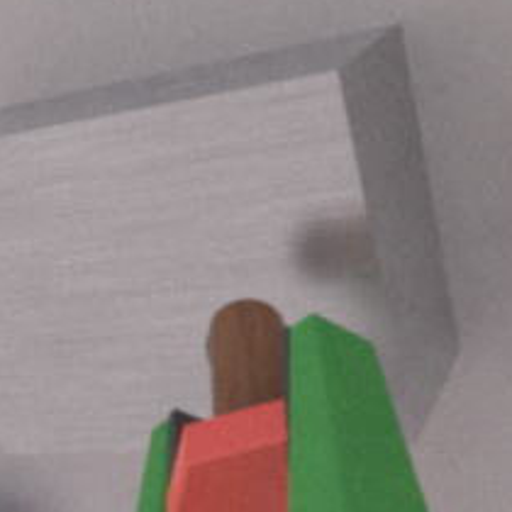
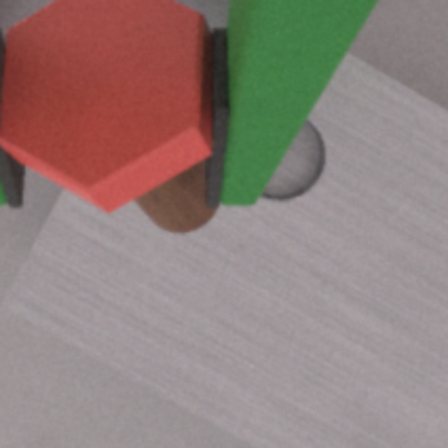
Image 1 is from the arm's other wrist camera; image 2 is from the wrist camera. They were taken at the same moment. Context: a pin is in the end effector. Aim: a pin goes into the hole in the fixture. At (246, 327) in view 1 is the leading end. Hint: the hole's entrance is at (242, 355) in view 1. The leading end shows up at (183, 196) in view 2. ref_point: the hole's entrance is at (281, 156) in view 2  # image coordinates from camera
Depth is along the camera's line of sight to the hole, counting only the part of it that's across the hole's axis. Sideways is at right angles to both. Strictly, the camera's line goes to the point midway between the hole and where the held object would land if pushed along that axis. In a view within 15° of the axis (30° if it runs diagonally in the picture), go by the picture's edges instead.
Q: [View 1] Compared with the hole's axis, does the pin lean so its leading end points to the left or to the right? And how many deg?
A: Left, 25°
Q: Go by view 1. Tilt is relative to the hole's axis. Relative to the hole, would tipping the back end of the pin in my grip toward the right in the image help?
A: No
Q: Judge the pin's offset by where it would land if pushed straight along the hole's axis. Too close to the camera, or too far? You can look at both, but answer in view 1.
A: Too close.
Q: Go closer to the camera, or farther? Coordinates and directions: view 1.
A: Farther.
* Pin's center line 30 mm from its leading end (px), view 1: (257, 458)
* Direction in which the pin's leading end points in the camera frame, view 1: [-0.06, -0.64, 0.77]
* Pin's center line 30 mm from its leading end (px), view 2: (124, 114)
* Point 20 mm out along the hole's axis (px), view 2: (291, 163)
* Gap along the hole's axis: 15.5 mm
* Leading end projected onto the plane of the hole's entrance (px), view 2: (186, 187)
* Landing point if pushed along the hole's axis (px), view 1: (281, 287)
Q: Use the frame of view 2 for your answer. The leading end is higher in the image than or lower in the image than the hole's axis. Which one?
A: Lower
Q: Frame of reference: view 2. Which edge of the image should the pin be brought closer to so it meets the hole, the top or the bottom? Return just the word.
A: top
